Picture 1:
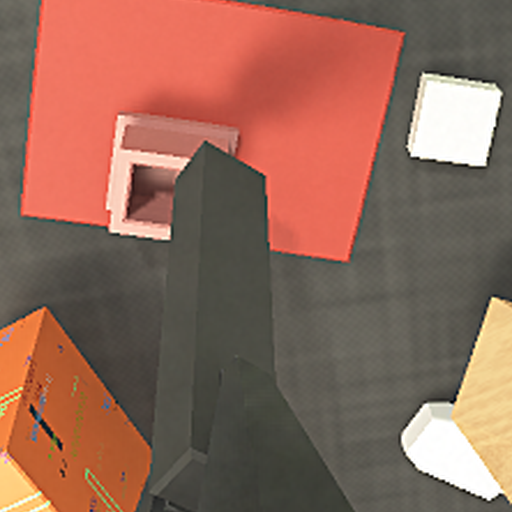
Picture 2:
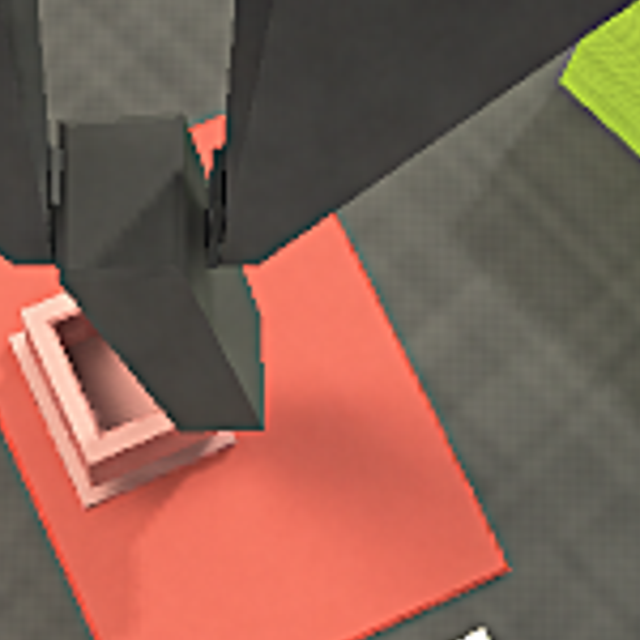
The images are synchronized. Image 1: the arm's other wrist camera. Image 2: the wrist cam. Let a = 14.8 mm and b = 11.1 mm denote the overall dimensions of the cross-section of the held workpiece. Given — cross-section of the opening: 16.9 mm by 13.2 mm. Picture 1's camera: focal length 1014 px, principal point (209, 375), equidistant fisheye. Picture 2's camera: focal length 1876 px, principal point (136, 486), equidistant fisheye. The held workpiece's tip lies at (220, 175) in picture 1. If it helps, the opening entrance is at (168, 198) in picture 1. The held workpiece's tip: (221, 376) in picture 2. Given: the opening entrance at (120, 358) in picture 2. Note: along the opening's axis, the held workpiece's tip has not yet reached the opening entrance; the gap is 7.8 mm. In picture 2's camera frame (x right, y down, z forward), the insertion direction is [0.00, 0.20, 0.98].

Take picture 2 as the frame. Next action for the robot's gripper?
Tilt the held workpiece's back end 8° right and 5° away from the camera, pivoting on its tip. Turn it 24° counterclockwise, as seen from its back end. Shift the held workpiece 13.5 mm left and 3.7 mm away from the camera. Then guide it straight in.

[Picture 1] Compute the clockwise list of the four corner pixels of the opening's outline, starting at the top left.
(133, 165), (211, 176), (202, 231), (125, 220)

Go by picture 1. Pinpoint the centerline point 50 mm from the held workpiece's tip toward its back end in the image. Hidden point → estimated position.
(217, 332)

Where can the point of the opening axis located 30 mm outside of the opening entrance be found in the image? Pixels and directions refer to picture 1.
(162, 260)

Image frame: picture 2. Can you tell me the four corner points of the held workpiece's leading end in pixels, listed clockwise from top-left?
(185, 328), (256, 326), (258, 424), (186, 426)

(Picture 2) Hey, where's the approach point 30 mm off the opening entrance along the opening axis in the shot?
(118, 291)

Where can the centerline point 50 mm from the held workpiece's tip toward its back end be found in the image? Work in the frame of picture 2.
(172, 288)

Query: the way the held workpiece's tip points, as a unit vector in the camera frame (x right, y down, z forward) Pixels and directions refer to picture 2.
[0.15, 0.13, 0.98]

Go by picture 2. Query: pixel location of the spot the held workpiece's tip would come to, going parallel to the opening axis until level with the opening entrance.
(219, 391)

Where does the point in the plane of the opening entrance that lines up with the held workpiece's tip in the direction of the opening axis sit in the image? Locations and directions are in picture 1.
(220, 161)

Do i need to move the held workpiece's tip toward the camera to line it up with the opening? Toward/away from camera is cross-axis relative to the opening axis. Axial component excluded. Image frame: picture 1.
no
